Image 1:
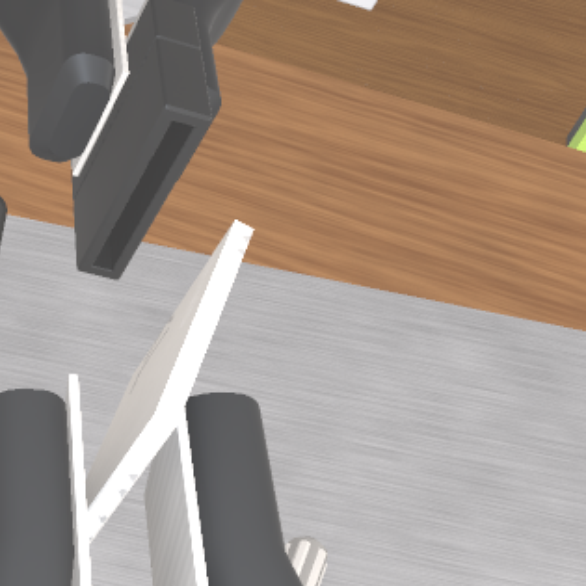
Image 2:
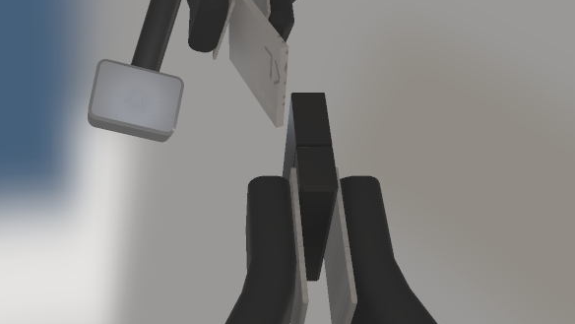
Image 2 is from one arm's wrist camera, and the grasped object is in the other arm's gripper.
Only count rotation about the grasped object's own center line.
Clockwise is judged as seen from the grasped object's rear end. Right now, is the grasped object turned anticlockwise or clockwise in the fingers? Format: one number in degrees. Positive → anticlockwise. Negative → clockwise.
-19
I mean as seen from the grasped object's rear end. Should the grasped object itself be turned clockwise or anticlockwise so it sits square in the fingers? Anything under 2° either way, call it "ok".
anticlockwise
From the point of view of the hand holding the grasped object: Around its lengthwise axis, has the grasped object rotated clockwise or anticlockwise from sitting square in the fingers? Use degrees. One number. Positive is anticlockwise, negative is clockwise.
-19
